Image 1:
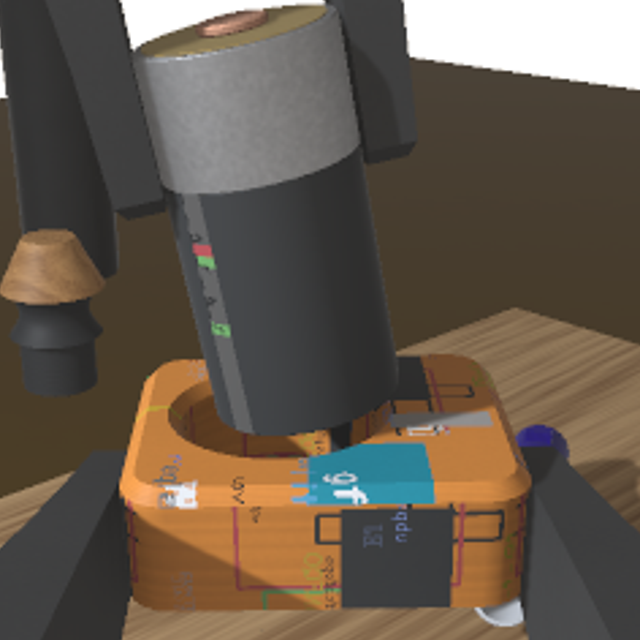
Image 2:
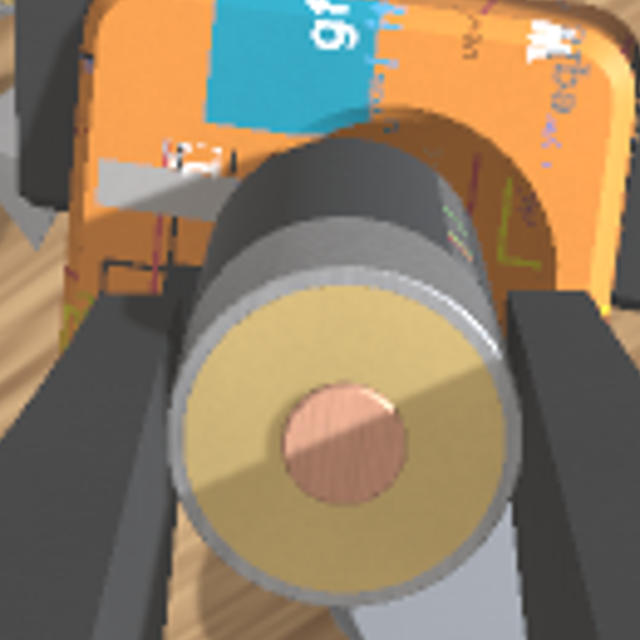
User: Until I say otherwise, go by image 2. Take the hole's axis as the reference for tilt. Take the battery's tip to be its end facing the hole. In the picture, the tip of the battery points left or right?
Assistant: left
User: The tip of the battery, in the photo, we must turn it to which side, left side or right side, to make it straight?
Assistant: right
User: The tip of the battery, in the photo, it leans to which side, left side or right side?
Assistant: left
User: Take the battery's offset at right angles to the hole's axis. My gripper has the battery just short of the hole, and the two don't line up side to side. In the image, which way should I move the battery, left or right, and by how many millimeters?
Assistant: Right, 4.1 mm
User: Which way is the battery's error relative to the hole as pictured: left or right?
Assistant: Left
